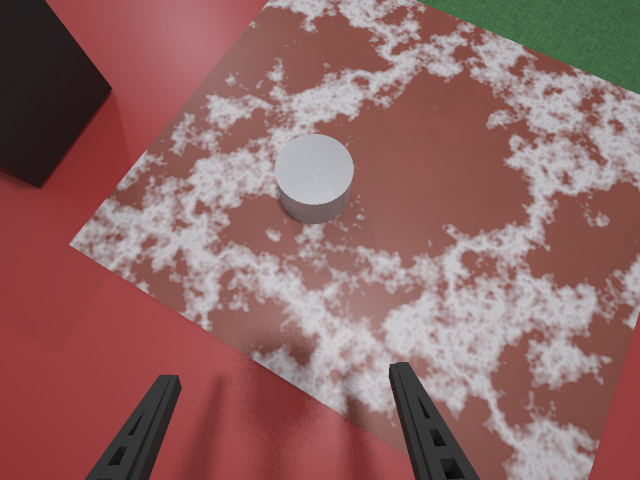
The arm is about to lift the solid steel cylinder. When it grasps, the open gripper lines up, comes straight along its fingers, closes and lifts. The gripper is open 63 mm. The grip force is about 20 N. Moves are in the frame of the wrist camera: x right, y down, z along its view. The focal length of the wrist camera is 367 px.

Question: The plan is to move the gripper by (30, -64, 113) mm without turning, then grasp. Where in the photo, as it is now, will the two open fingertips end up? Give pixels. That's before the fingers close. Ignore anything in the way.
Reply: (300, 204) and (403, 200)

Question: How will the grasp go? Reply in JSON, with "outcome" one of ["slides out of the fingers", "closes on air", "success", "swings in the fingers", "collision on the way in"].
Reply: {"outcome": "collision on the way in"}

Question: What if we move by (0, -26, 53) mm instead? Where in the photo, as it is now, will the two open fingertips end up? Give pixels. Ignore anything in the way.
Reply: (225, 277) and (366, 270)

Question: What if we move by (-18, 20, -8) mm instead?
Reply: (107, 464) and (332, 451)

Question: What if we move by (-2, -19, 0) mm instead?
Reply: (172, 319) and (380, 308)

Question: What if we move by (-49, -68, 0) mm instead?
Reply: (18, 154) and (228, 146)

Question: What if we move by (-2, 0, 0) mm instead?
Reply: (173, 380) and (381, 369)

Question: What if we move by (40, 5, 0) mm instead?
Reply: (315, 396) and (521, 385)

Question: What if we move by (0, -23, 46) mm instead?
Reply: (221, 285) and (368, 278)

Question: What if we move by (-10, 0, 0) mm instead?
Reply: (147, 380) and (356, 369)
